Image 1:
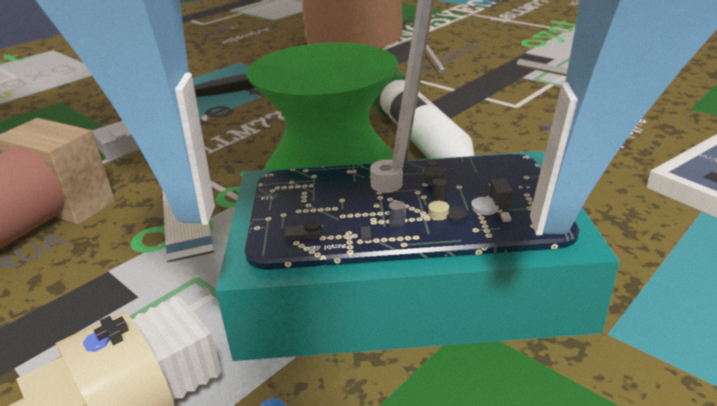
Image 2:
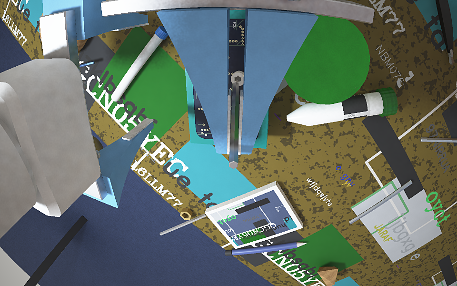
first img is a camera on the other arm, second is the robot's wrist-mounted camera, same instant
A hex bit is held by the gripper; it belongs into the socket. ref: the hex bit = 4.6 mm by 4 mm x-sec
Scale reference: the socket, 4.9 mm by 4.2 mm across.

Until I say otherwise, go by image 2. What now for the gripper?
Swing the hex bit's tail end 8.5° to the left and 10.7° toward the top of the picture, pivoting on its tip. Twist it 2.6° anticlockwise, as seen from its tail end. Move the hex bit 1.3 mm to the right and 3.8 mm toward the top of the picture. Then guide it straight in.
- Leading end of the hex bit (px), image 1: x=398, y=166
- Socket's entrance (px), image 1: x=386, y=166
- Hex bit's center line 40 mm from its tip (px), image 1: x=420, y=37
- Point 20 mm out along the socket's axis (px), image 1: x=384, y=108
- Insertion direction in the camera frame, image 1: [0.05, 0.84, 0.54]
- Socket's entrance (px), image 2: x=237, y=79
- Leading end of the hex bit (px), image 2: x=235, y=84
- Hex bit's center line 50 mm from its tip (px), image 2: x=234, y=122
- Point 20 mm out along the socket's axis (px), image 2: x=233, y=85
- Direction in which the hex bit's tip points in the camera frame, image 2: [0.04, -0.61, 0.79]
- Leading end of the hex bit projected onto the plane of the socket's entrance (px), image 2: x=235, y=84
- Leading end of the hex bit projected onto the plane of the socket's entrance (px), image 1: x=398, y=167
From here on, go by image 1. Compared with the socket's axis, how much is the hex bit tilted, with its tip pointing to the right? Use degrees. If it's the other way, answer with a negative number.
-10.0
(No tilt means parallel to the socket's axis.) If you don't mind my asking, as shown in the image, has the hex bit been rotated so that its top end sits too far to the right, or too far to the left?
Its top end sits 10.0° too far to the right.
